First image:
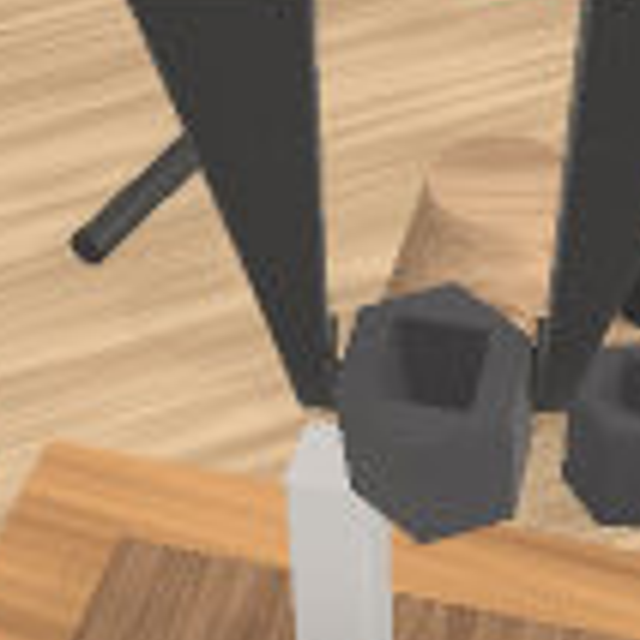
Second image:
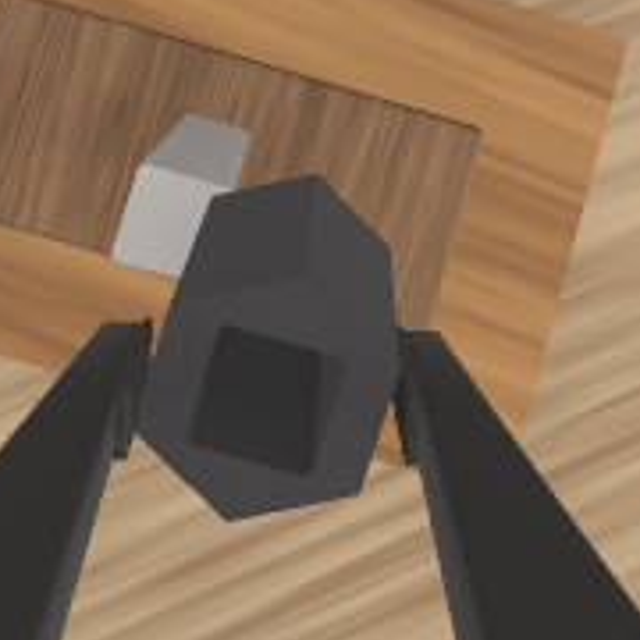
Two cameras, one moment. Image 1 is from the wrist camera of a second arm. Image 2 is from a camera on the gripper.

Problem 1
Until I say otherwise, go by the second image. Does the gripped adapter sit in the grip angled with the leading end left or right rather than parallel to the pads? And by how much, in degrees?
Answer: 4° right
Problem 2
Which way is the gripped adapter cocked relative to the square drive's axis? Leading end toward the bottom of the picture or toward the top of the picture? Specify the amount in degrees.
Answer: 11° up
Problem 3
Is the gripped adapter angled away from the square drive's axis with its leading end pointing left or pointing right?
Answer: Right
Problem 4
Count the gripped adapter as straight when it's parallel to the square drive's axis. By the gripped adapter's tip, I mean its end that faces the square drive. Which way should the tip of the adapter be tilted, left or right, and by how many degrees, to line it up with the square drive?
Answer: Left, 4 degrees
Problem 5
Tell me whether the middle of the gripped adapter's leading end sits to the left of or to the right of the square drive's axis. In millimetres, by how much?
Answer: 14.8 mm right
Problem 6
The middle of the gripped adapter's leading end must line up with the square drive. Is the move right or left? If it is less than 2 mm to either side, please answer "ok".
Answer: Left
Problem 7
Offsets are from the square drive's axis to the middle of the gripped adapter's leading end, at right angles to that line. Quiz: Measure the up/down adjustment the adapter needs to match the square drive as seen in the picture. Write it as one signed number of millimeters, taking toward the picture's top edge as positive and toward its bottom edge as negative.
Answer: +5.1 mm
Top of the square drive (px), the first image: (337, 458)
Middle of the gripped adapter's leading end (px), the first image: (442, 463)
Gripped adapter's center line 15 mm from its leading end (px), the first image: (436, 408)
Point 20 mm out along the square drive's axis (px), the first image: (333, 361)
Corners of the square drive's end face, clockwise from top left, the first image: (307, 419), (390, 434), (368, 498), (283, 482)
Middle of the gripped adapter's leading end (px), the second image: (286, 270)
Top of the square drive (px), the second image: (172, 224)
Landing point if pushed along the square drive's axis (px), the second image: (286, 261)
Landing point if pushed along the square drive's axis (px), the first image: (442, 481)
